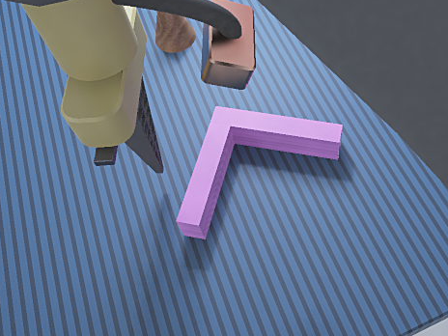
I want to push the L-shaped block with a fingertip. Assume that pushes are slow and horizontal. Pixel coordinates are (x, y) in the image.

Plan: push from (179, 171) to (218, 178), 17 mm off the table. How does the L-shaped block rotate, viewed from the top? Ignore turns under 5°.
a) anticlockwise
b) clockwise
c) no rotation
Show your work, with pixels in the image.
In the image, it goes mostly right.
The center of mass is at (246, 153).
The push's line passes below the center of mass.
Pushing right, below the center of mass, turns it counterclockwise.
Answer: a
